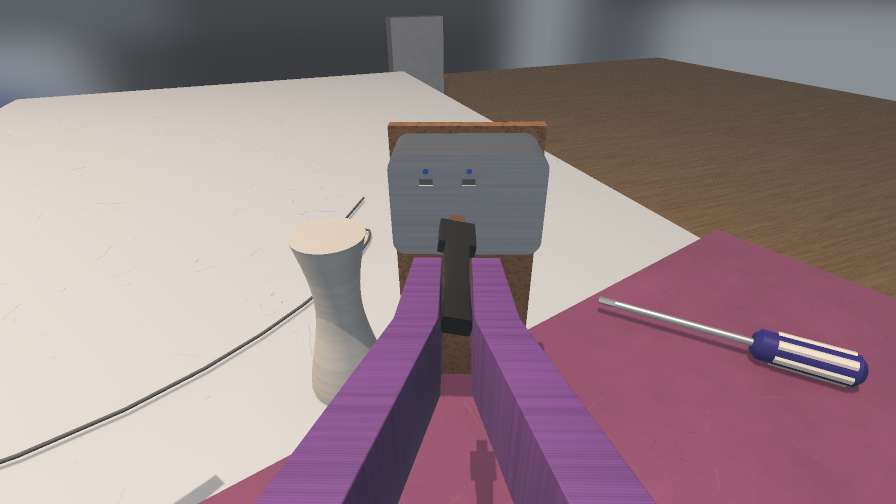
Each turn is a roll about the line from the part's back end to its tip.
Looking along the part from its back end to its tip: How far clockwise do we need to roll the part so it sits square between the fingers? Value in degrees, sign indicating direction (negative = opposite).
-11.4
